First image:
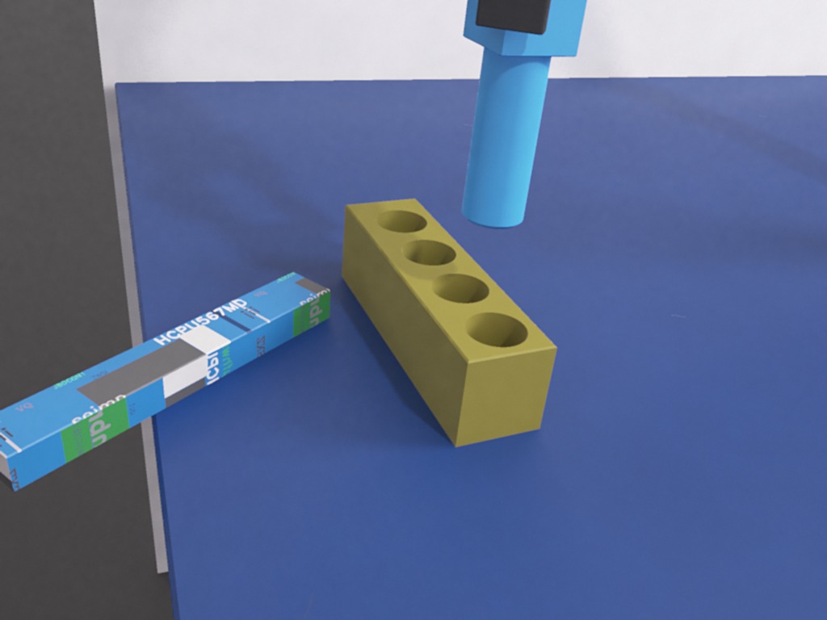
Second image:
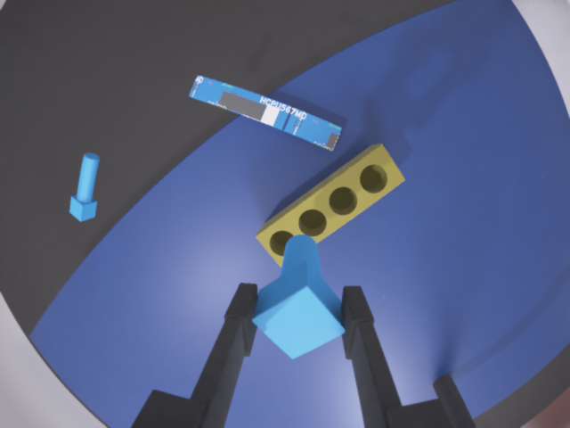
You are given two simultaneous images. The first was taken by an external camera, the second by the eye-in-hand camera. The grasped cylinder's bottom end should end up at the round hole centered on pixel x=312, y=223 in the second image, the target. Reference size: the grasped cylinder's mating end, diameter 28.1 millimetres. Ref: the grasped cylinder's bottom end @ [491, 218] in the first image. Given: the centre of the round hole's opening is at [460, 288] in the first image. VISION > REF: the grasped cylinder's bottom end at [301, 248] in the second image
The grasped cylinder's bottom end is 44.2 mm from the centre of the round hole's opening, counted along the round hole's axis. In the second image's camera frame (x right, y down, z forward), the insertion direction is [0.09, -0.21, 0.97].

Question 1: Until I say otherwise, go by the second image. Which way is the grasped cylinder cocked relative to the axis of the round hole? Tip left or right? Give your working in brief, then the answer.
Tip at [301, 248]
50 mm back along its center line: [300, 275]
If it were straight, that would be at [297, 275]
The difference has a component of 2.9 px right
At about 1.46 px/mm, that's 2.9 / 1.46 = 2.0 mm
Its back end leans asin(2.0 / 50) = 2° that way, so its tip points left
So: left
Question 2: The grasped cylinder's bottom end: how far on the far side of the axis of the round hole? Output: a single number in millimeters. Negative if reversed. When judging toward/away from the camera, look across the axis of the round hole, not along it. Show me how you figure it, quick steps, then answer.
The second image: tip at [301, 248], round hole at [312, 223]
The first image: tip at [491, 218], round hole at [460, 288]
Let g be the gap along the axis, d the offset away from the second image's camera, and s the offset to the right in the second image
s ≈ -8.5 mm
In the second image it looks 22.6 mm out along the axis: 0.27 g + 0.96 d + 0.06 s = 22.6
In the first image it looks 33.2 mm out along the axis: 0.87 g - 0.1 d + 0.48 s = 33.2
Solving: g = 44.2 mm, d = 11.6 mm
So: 11.6
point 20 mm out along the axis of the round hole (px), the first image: [464, 252]
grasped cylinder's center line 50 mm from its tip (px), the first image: [508, 109]
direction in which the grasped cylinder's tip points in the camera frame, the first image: [-0.10, 0.87, 0.49]
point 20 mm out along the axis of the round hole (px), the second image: [312, 228]
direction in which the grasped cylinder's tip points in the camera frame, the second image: [0.05, -0.21, 0.98]
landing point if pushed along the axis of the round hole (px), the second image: [303, 233]
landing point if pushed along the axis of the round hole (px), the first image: [479, 301]
